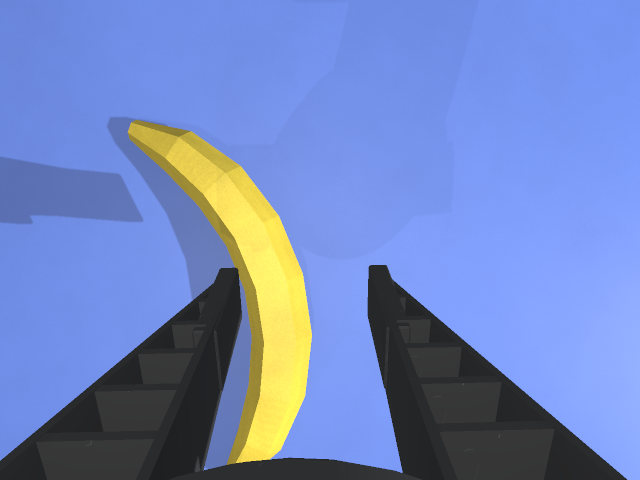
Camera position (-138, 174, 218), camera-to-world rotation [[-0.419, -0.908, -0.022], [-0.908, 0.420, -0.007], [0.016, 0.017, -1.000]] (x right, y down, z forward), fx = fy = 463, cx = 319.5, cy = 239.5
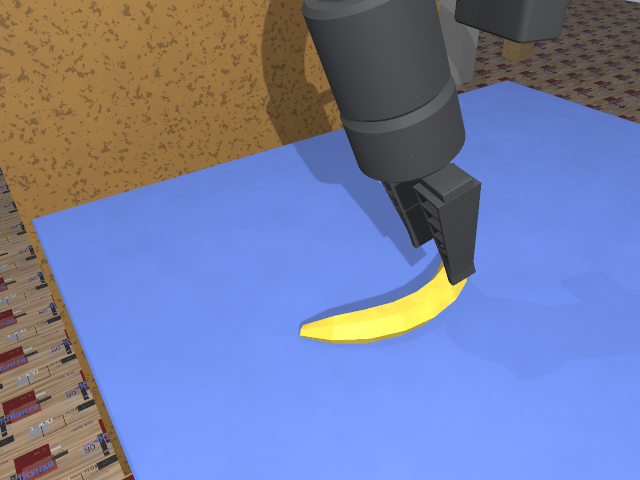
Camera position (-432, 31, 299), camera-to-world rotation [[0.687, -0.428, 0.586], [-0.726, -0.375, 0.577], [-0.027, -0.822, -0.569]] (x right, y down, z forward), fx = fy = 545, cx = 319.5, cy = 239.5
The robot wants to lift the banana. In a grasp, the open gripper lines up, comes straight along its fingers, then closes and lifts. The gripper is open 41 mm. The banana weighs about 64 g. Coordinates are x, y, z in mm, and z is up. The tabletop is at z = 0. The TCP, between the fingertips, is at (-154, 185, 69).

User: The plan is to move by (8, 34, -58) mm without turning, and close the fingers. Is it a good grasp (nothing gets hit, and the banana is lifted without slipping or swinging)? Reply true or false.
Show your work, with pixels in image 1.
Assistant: Open fingertips: (183, 291) and (275, 289)
Their height above the table: 12 mm
Way in: a finger hits the banana at (276, 324).
Answer: false

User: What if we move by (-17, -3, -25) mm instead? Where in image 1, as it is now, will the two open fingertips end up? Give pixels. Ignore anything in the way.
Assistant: (277, 321) and (386, 319)

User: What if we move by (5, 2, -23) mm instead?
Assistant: (240, 275) and (350, 273)

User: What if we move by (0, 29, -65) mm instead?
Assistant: (205, 301) and (294, 299)
